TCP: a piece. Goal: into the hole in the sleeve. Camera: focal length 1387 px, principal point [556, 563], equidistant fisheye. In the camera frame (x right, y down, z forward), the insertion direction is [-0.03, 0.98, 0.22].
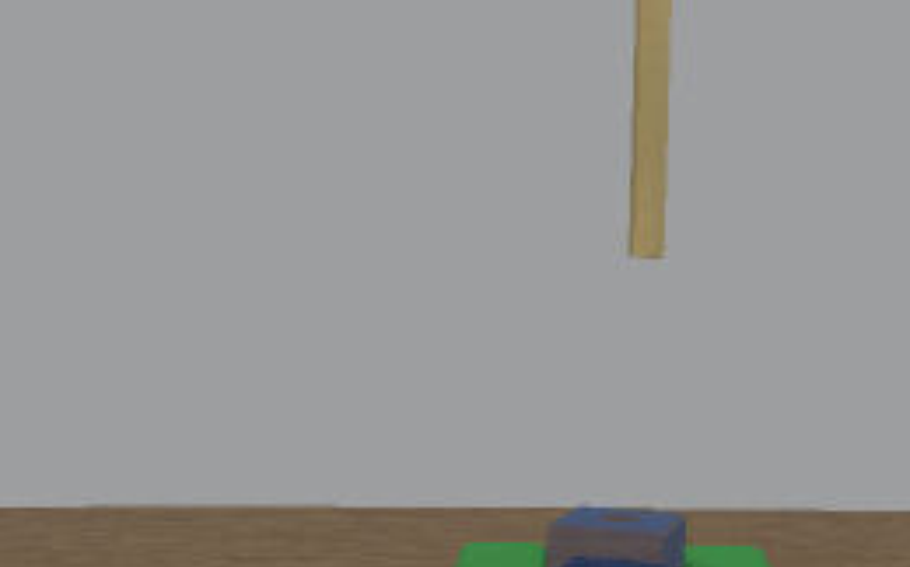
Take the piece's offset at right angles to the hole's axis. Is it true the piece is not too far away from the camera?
No
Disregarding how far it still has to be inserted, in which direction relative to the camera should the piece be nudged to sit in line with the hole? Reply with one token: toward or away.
toward
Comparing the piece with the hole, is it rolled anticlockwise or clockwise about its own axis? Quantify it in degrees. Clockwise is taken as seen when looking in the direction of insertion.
Can't tell exactly from this view: somewhere between 15° clockwise and 30° anticlockwise. I'd look again from closer, or from another side.
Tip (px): [646, 258]
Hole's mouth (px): [618, 518]
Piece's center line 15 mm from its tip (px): [650, 119]
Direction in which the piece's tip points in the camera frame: [-0.03, 0.98, 0.22]
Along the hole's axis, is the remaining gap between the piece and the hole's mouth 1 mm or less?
No
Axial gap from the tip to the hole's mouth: 0.0270 m
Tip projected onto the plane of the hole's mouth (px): [636, 506]
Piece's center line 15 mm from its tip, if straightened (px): [650, 119]
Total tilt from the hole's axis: 0°
